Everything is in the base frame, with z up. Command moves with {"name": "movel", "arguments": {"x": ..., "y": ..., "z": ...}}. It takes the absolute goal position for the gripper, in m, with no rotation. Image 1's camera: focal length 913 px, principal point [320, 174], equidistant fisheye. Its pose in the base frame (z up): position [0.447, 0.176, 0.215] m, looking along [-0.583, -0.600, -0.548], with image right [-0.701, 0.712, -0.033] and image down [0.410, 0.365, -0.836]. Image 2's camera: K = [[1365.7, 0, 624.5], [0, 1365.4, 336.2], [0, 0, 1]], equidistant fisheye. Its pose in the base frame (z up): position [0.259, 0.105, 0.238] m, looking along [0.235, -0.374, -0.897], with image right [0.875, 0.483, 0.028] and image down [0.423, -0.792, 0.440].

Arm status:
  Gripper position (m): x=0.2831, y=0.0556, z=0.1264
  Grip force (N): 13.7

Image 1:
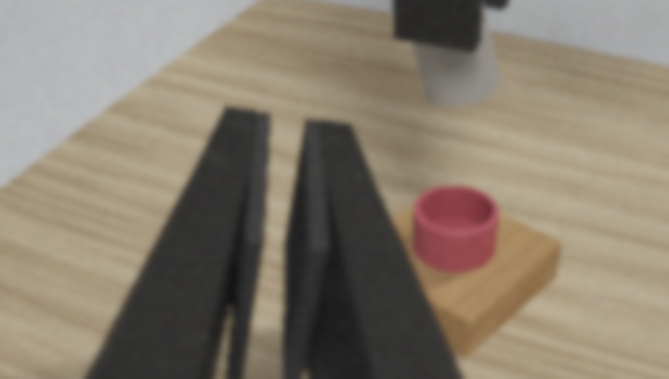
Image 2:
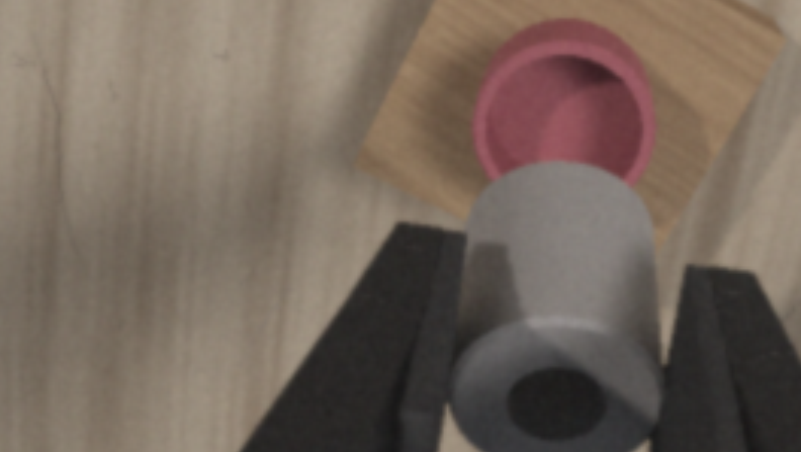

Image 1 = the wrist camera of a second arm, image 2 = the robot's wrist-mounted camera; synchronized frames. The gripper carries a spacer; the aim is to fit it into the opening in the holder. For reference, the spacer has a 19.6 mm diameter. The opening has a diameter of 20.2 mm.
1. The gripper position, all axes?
x=0.2831, y=0.0556, z=0.1264

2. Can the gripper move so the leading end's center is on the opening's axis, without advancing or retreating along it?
{"name": "movel", "arguments": {"x": 0.2830, "y": 0.0558, "z": 0.1264}}

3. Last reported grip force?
13.7 N

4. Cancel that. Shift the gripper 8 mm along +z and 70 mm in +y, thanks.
{"name": "movel", "arguments": {"x": 0.2831, "y": 0.1256, "z": 0.1344}}
